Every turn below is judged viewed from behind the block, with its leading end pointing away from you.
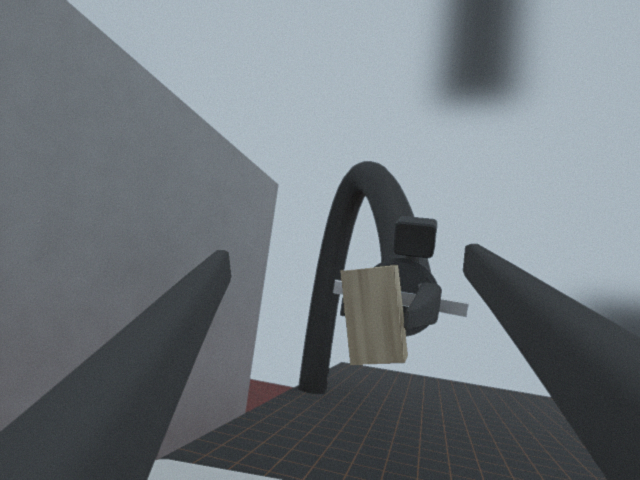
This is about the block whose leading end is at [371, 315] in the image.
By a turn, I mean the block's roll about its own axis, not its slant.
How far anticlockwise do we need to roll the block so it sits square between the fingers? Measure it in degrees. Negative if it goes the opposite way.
15
